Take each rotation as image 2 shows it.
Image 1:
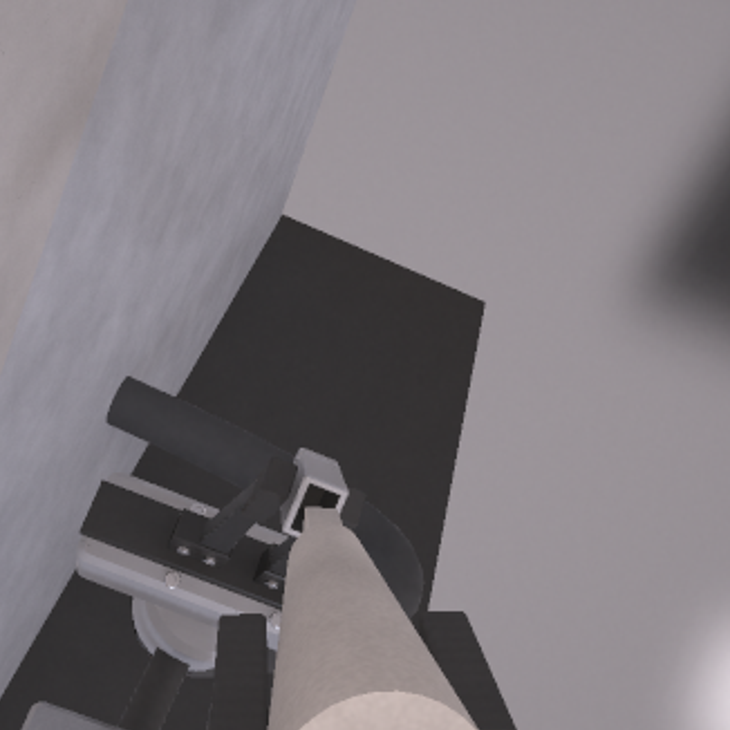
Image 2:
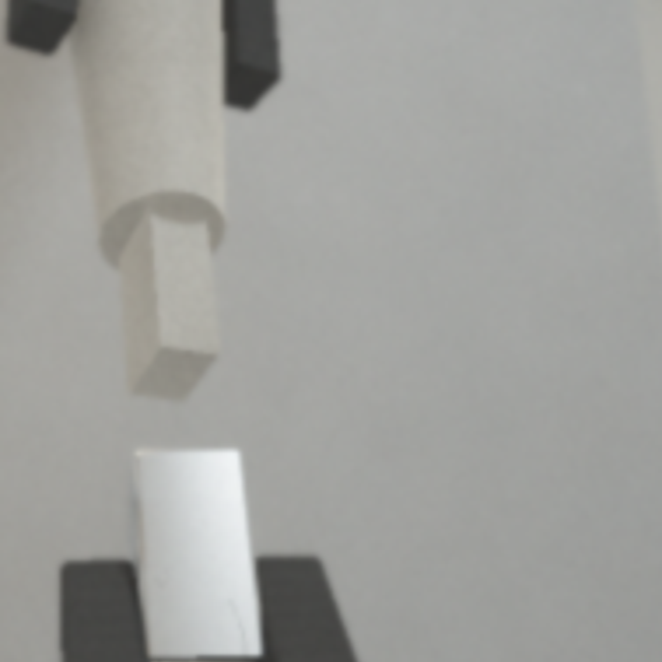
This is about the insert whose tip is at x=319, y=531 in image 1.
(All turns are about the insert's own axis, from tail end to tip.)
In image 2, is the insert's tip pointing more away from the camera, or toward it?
toward
